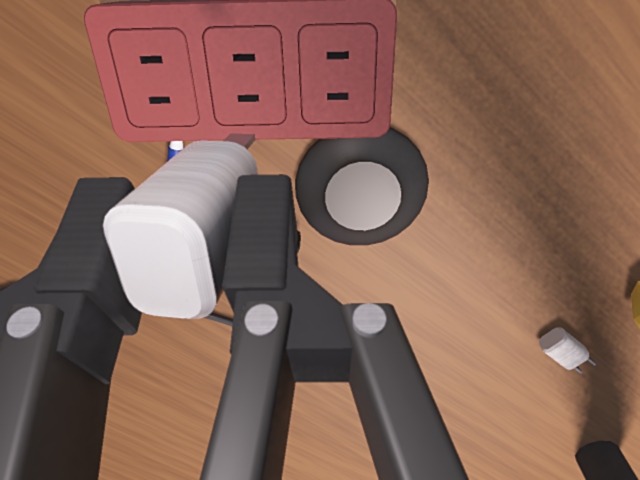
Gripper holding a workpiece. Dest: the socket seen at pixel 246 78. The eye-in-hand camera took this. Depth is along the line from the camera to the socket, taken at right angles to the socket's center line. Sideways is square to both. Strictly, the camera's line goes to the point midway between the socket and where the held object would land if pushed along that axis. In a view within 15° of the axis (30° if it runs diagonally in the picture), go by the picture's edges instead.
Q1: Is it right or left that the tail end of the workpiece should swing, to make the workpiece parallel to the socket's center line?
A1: right

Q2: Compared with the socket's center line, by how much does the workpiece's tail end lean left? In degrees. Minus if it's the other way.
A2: 7

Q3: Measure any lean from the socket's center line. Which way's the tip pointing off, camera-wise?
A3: Toward the camera.

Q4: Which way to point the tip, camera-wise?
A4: Away from the camera.

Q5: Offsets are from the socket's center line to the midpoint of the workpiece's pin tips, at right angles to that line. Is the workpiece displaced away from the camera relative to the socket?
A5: Yes

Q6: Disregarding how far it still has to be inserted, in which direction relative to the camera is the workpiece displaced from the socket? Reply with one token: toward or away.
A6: away

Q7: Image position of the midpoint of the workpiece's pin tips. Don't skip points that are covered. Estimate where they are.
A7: [246, 160]

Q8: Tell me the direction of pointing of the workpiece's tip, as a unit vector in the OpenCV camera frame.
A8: [0.16, -0.53, 0.84]

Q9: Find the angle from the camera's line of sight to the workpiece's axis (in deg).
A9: 29 deg

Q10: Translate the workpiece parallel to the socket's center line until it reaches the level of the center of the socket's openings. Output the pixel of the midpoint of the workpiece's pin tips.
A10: [265, 114]
